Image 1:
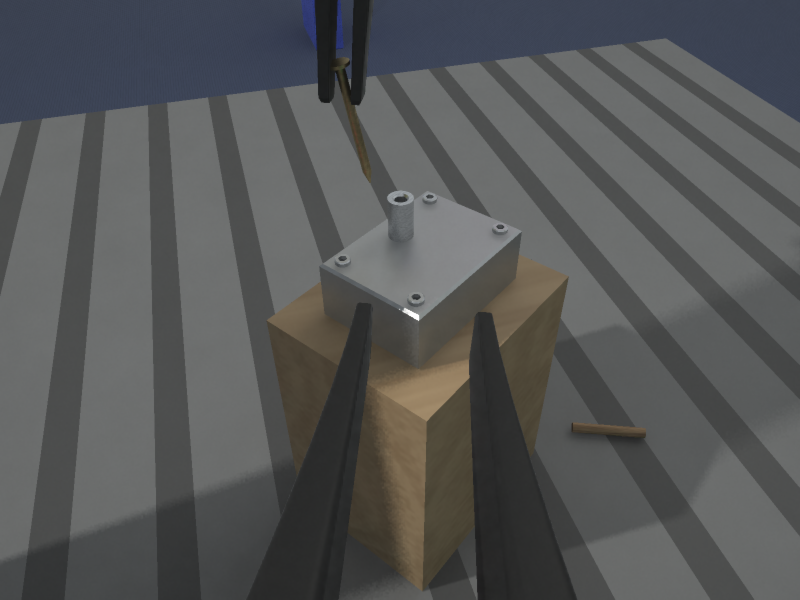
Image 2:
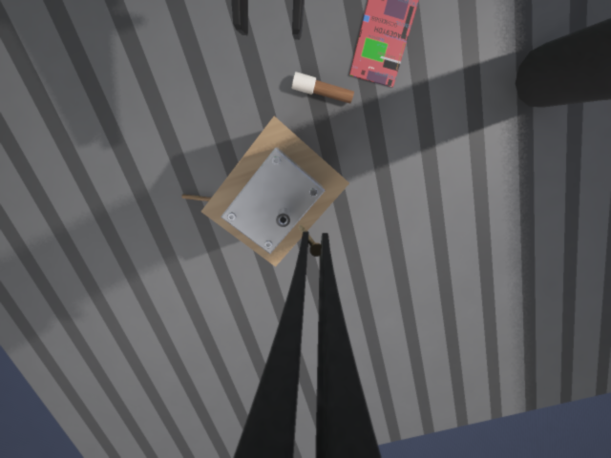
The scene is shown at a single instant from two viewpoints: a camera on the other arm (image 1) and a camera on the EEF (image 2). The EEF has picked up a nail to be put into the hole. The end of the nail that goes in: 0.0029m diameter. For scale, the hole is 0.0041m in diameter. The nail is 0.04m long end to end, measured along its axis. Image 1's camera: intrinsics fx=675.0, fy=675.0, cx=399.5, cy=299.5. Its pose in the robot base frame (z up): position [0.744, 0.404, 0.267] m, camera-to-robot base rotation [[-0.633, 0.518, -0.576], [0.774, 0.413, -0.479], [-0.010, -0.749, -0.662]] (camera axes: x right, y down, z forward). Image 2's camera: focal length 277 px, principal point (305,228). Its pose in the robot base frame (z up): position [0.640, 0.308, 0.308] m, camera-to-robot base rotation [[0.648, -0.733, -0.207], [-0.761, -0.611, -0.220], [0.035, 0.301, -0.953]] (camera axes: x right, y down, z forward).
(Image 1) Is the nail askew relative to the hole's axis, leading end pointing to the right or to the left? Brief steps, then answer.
Leading end at (370,182)
30 mm back along its center line: (347,95)
If it were straight, that would be at (366,94)
The difference has a component of 18.9 px to the left
At about 3.41 px/mm, that's 18.9 / 3.41 = 5.5 mm
Its rear end leans asin(5.5 / 30) = 11° that way, so its leading end points to the right
Answer: right

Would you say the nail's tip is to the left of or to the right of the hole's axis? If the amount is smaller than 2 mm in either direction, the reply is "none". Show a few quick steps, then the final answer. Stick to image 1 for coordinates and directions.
Leading end at (370,182), hole at (400,197)
Gap along the axis ≈ 5.1 mm
Pushed straight in, it lands at (370,195)
Its miss has a component of 29.7 px to the left
Scale that way ≈ 3.06 px/mm
Offset = 29.7 / 3.06 = 9.7 mm
Answer: left

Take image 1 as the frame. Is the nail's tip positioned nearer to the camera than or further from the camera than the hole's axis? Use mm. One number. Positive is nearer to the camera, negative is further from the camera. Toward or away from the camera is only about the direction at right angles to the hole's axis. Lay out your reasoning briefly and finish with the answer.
Image 1: leading end at (370,182), hole at (400,197)
Image 2: leading end at (299,224), hole at (283,220)
Let g be the gap along the axis, d the offset away from image 1's camera, and s the offset to the right in image 1
s ≈ -9.7 mm
In image 1 it looks 5.0 mm out along the axis: 0.84 g + 0.54 d + 0.01 s = 5.0
In image 2 it looks 1.2 mm out along the axis: 0.27 g + 0.95 d + 0.18 s = 1.2
Solving: g = 5.0 mm, d = 1.7 mm
Answer: -1.7
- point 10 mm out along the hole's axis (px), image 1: (400,171)
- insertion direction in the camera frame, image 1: [0.01, 0.75, 0.66]
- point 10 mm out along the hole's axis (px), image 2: (282,225)
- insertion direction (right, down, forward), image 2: [-0.03, -0.30, 0.95]
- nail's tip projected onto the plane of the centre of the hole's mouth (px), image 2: (299,222)

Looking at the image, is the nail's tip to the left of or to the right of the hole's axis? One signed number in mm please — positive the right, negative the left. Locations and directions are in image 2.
9.8

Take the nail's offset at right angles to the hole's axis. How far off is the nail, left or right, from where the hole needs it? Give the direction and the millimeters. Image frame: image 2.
9.8 mm right
